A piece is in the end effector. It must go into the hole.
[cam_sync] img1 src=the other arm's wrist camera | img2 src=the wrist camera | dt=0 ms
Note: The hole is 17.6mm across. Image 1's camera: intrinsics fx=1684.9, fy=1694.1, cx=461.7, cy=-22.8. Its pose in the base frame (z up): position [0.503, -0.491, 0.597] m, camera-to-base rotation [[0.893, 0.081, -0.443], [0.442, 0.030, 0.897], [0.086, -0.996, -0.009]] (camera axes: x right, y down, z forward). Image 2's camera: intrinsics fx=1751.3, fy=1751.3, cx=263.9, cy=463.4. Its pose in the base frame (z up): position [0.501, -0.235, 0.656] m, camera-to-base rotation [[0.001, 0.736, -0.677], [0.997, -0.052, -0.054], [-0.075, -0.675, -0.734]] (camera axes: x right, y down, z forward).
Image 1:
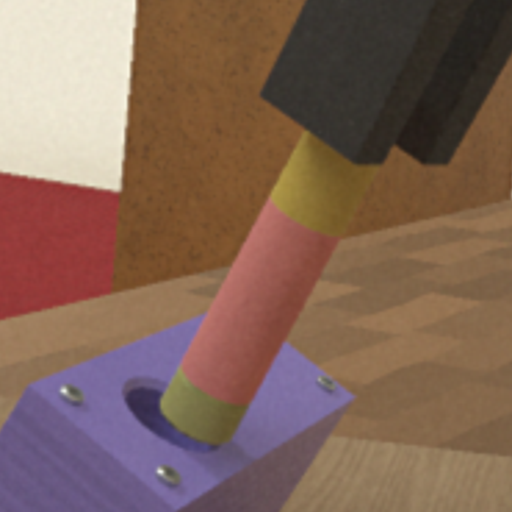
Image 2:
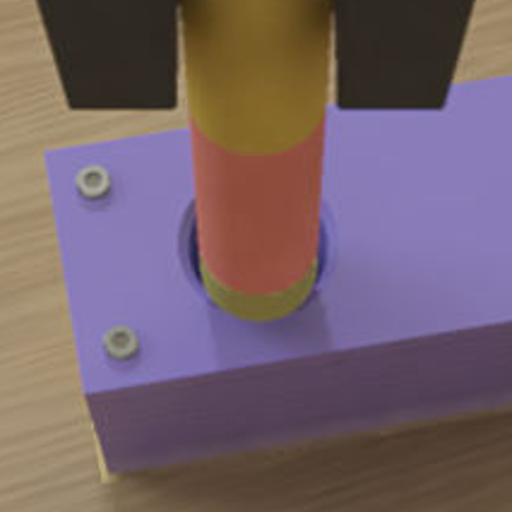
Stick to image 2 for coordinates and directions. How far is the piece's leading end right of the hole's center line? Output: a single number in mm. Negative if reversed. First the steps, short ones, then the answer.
Leading end at (258, 271), hole at (258, 242)
Gap along the axis ≈ 1.5 mm
Pushed straight in, it lands at (258, 276)
Its miss has a component of 1.1 px right
Scale that way ≈ 8.05 px/mm
Offset = 1.1 / 8.05 = 0.1 mm
Answer: 0.1

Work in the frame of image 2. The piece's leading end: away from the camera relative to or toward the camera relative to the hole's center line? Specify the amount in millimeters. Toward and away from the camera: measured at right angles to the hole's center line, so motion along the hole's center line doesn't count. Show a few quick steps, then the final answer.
Image 2: leading end at (258, 271), hole at (258, 242)
Image 1: leading end at (194, 423), hole at (173, 414)
Let g be the gap along the axis, d the offset away from image 2's camera, and s the offset to the right in image 2
s ≈ 0.1 mm
In image 2 it looks -3.6 mm out along the axis: 0.37 g + 0.93 d = -3.6
In image 1 it looks 0.6 mm out along the axis: 0.9 g + 0.2 d + 0.39 s = 0.6
Solving: g = 1.6 mm, d = -4.5 mm
Answer: toward, 4.5 mm

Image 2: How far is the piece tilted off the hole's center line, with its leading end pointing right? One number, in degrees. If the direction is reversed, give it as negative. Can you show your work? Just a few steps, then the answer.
Leading end at (258, 271)
50 mm back along its center line: (257, 52)
If it were straight, that would be at (264, 87)
The difference has a component of 8.3 px left
At about 10.45 px/mm, that's 8.3 / 10.45 = 0.8 mm
Its rear end leans asin(0.8 / 50) = 1° that way, so its leading end points right
Answer: 1

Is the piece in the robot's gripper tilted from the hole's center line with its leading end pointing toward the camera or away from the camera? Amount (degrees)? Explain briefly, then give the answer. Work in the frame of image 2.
Leading end at (258, 271)
50 mm back along its center line: (257, 52)
If it were straight, that would be at (264, 87)
The difference has a component of 35.3 px away from the camera
At about 9.56 px/mm, that's 35.3 / 9.56 = 3.7 mm
Its rear end leans asin(3.7 / 50) = 4° that way, so its leading end points toward the camera
Answer: toward, 4 deg
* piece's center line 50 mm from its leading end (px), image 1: (327, 176)
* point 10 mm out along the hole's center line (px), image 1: (202, 368)
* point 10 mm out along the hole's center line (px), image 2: (259, 211)
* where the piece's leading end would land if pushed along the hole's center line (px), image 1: (189, 430)
